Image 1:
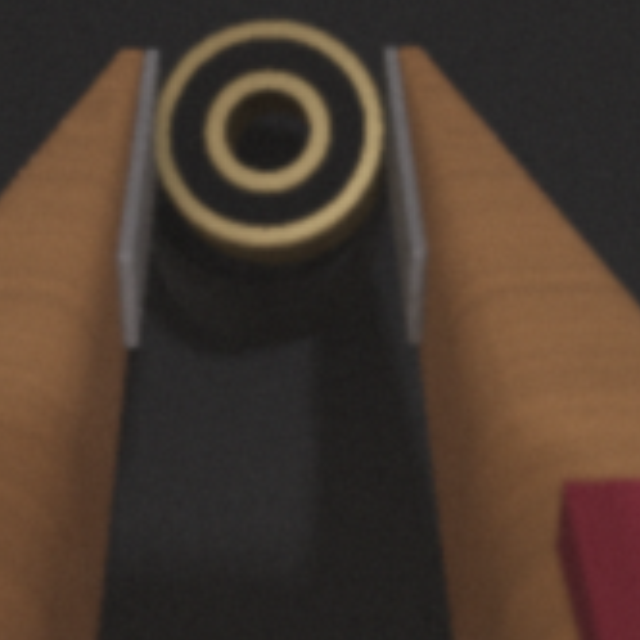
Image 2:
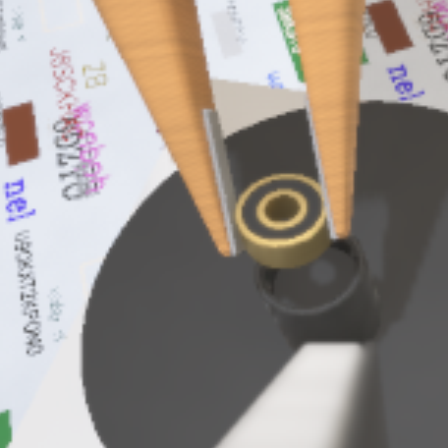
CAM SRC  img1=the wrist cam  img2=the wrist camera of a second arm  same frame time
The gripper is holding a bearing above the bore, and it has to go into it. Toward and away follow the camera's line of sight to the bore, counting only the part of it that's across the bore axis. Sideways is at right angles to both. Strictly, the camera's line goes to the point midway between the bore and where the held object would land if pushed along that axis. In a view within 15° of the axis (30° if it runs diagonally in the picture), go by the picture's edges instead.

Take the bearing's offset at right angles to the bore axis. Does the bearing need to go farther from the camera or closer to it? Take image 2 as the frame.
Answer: Closer to the camera, by 2 mm.

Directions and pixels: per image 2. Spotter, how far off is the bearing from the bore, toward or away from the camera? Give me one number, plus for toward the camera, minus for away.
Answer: -2 mm

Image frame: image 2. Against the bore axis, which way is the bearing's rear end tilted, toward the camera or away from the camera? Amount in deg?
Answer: 1.3° away

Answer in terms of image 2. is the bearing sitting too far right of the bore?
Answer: no

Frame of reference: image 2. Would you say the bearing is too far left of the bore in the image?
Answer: Yes

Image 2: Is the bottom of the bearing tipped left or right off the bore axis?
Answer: Left

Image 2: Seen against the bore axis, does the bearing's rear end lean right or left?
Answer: Right
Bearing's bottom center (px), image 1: (276, 153)
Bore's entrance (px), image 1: (260, 169)
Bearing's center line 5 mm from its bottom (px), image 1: (270, 139)
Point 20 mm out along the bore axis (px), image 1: (253, 101)
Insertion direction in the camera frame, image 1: [-0.01, 0.35, 0.94]
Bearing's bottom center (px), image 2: (288, 231)
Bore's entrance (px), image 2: (309, 266)
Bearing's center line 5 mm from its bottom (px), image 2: (284, 217)
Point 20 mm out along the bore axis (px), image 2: (287, 216)
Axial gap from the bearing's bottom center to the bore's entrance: 1.2 cm
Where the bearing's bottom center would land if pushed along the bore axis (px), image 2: (301, 259)
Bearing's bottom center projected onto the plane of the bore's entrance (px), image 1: (279, 189)

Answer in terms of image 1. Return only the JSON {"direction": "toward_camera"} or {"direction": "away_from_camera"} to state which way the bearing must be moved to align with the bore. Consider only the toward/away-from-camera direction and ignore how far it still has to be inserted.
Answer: {"direction": "away_from_camera"}
